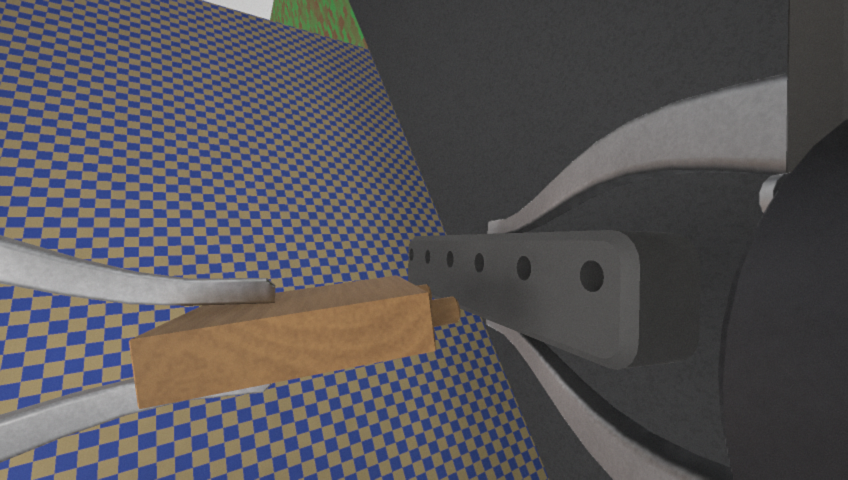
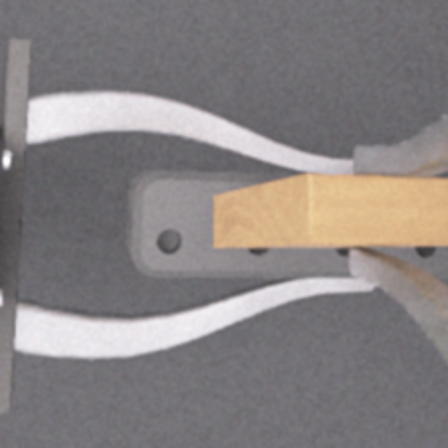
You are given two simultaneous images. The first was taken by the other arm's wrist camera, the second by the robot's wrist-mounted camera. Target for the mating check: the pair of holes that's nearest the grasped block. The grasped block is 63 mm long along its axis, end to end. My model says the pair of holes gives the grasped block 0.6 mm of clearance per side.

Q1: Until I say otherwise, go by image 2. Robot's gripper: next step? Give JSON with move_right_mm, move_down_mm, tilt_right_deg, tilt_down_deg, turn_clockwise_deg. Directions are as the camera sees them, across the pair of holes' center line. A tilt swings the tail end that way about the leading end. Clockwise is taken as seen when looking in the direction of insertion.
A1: {"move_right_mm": -12.5, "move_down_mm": 8.0, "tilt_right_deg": -7, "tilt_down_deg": 8, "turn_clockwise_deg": 1}
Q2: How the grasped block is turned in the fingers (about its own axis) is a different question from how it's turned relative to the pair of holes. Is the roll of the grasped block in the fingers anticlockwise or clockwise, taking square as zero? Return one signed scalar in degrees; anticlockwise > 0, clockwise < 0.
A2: -0.5
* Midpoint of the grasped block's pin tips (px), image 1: (441, 300)
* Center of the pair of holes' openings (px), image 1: (553, 271)
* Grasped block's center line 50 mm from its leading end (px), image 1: (240, 333)
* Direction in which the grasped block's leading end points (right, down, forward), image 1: [0.97, -0.12, 0.23]
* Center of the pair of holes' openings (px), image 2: (214, 242)
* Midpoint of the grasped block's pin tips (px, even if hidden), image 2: (280, 223)
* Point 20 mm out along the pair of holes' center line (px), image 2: (229, 252)
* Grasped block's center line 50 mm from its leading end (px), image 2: (378, 213)
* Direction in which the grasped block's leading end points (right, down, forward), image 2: [-0.35, 0.16, 0.92]
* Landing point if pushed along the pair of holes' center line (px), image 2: (255, 214)
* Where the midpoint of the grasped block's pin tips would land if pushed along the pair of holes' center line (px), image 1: (525, 297)
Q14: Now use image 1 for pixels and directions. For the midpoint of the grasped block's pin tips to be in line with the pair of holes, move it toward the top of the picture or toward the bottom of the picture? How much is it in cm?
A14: Up, 0.70 cm
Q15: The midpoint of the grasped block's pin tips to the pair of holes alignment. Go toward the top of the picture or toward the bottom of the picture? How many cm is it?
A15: Up, 0.70 cm
